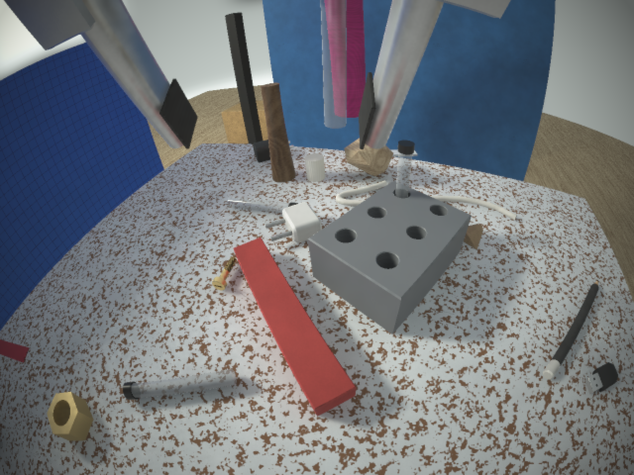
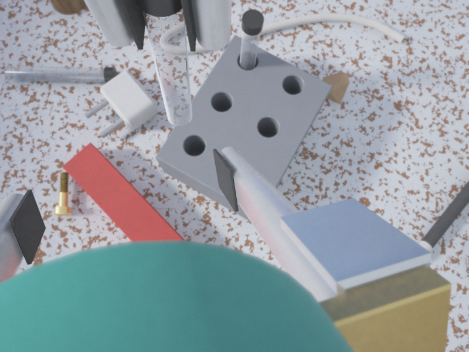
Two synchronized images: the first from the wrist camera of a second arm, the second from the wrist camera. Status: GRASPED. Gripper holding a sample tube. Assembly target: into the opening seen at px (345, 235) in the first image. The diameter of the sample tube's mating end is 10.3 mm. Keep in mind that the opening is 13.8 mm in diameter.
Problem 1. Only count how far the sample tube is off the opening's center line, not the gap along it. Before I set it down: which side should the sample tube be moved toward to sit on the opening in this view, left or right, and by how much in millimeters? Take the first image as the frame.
Right, 3.3 millimeters
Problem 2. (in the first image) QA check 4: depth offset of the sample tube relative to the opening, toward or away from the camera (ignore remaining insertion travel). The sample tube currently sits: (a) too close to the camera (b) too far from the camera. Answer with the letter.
a
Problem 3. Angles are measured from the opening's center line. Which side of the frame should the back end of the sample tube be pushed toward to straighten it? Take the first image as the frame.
Left
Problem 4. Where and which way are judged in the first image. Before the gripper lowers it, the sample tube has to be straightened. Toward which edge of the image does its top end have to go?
Left
